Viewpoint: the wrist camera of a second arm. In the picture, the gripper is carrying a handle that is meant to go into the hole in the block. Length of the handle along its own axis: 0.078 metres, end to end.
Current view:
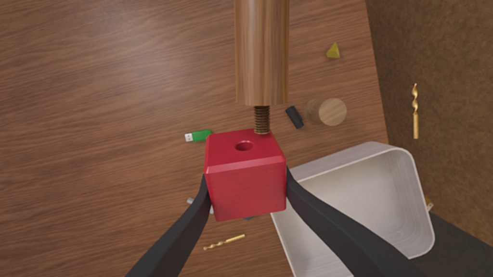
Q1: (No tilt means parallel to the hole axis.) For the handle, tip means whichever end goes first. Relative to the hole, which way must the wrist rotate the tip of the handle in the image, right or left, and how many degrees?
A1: Right, 4.0 degrees
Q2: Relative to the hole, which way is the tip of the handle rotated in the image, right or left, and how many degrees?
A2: Left, 4.0 degrees
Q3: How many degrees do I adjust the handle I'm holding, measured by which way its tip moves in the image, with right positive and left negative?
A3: 4.0°
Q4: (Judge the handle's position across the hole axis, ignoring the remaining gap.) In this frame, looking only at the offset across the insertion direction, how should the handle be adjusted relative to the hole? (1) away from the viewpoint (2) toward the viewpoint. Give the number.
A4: 2
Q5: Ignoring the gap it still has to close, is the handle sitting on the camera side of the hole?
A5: No
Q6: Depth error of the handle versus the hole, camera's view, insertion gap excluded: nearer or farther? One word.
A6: farther
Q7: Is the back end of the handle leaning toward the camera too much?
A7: No
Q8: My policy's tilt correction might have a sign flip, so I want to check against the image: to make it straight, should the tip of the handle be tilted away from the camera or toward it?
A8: The tip should be tilted away from the camera.
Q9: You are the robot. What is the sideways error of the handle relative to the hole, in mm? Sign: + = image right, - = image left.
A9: +9.1 mm
